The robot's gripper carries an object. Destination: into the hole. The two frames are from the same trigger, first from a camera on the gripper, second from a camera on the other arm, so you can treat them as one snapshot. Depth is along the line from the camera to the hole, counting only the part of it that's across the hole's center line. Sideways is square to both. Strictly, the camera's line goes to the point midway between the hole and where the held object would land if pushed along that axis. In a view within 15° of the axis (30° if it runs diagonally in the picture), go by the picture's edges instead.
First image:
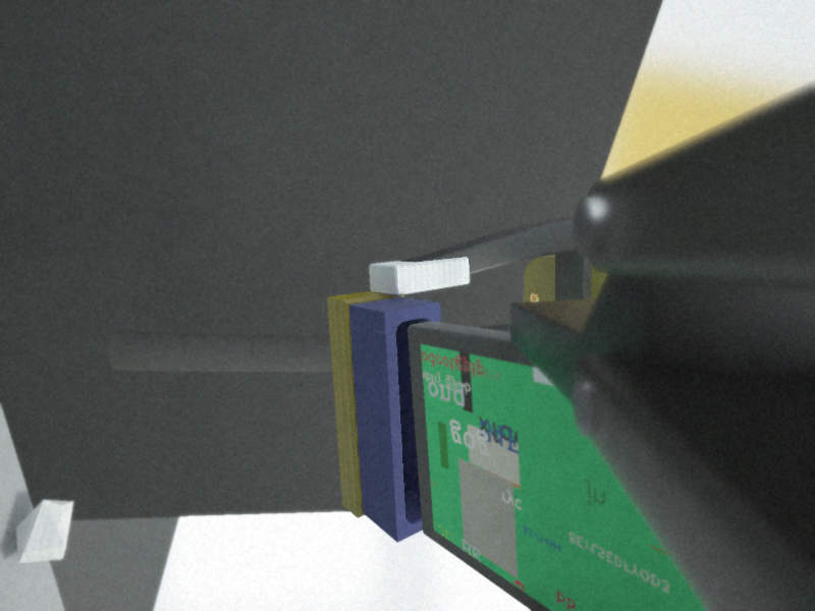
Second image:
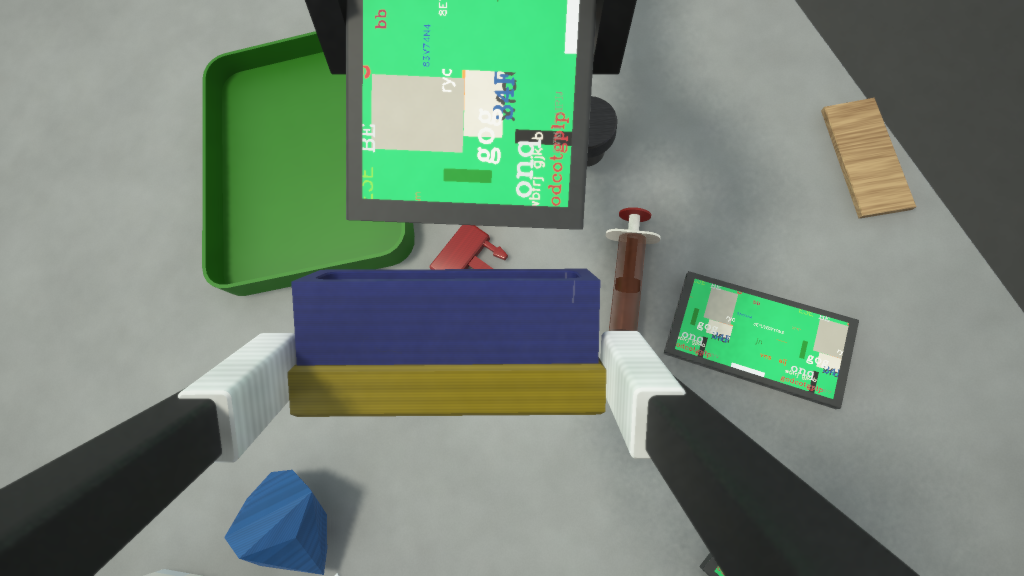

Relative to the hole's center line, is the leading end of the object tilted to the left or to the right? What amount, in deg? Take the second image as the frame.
left, 3°
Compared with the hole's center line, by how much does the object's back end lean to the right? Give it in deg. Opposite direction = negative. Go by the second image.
3
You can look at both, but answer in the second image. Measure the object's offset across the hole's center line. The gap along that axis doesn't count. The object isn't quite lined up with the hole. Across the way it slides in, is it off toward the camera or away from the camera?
away
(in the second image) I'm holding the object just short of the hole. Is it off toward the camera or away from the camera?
It's off away from the camera.
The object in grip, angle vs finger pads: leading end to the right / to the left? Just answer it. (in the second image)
left
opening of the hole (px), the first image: (418, 422)
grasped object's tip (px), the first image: (427, 429)
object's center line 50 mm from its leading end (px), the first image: (609, 507)
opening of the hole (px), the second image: (450, 274)
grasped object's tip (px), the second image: (466, 224)
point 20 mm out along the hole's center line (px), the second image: (448, 185)
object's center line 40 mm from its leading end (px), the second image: (471, 44)
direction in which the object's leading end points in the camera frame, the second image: [-0.04, 0.99, 0.14]
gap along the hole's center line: 11.1 mm
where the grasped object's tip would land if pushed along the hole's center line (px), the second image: (466, 271)
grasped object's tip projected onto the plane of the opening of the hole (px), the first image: (401, 416)
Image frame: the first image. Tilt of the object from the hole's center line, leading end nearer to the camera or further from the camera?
further
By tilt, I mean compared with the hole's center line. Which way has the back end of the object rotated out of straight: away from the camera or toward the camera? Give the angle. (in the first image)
Toward the camera, 2°
